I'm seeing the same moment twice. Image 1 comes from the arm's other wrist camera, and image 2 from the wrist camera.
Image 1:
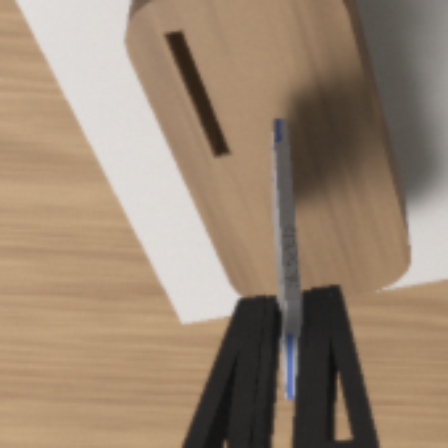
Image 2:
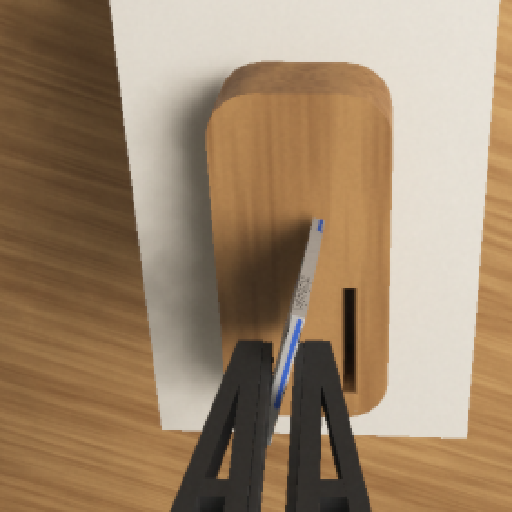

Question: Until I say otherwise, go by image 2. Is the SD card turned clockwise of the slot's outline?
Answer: Yes.
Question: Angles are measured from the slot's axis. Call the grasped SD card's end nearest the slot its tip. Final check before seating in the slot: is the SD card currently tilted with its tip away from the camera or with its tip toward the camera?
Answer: It is tilted with its tip 3.8° away from the camera.
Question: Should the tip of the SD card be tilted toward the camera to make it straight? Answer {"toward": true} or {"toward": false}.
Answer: {"toward": true}
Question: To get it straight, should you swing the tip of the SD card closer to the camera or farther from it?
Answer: closer
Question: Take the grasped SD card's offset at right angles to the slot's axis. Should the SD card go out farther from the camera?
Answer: Yes
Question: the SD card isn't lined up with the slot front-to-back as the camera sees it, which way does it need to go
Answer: back, away from the camera
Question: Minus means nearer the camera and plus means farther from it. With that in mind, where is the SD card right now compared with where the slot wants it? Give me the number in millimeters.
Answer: -15.2 mm
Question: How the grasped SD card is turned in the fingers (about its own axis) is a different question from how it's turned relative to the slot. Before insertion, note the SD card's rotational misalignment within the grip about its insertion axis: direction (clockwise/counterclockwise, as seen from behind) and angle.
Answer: Clockwise, 14.3°
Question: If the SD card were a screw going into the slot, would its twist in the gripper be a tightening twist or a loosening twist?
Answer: It would be a tightening twist of 14.3 degrees.
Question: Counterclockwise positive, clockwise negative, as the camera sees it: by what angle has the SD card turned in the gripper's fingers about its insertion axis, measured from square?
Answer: -14.3°
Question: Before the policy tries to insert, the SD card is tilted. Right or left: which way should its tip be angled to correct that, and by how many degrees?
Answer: Left, 2.4 degrees
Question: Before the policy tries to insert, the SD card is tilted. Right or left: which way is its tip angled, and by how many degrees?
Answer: Right, 2.4 degrees
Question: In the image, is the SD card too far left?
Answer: Yes
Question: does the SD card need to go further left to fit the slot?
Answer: no
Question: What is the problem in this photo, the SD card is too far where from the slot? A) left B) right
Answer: A
